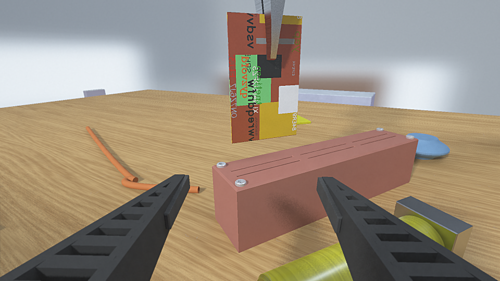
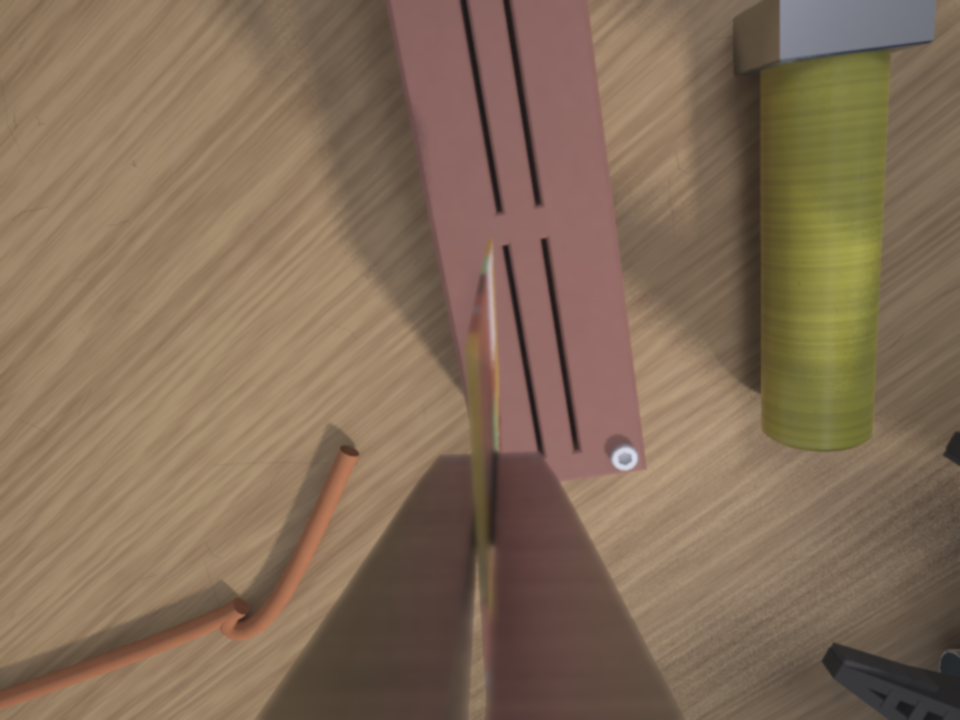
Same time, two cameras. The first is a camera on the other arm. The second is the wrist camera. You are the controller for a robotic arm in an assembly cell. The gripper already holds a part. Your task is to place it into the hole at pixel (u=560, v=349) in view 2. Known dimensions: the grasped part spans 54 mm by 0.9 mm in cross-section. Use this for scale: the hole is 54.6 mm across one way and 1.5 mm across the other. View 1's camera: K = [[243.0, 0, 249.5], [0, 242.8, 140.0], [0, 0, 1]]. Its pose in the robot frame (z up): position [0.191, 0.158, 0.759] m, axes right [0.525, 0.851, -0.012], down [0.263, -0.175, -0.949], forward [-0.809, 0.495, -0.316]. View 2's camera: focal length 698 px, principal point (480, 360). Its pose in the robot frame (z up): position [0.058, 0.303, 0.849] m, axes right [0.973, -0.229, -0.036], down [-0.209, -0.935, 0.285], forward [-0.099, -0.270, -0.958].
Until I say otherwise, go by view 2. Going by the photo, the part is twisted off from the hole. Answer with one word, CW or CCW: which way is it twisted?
CW
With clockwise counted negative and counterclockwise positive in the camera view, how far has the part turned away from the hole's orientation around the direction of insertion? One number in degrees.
-7°
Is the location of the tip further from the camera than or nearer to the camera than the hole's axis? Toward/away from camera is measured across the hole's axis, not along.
Nearer
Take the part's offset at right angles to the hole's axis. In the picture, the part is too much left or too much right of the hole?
Too much left
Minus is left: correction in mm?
15.2 mm
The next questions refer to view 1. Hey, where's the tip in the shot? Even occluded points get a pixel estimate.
(265, 138)
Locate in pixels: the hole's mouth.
(270, 167)
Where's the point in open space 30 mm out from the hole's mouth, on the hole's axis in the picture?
(271, 127)
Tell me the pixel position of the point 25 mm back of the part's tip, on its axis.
(265, 106)
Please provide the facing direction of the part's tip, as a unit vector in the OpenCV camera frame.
[0.01, 0.95, 0.32]
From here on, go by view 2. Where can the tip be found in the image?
(496, 361)
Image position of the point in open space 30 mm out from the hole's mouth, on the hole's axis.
(572, 389)
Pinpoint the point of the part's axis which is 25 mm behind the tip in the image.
(494, 399)
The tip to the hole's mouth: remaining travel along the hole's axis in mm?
16.8 mm
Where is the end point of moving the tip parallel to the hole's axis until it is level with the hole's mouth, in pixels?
(497, 341)
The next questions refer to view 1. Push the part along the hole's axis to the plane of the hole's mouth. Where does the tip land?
(265, 159)
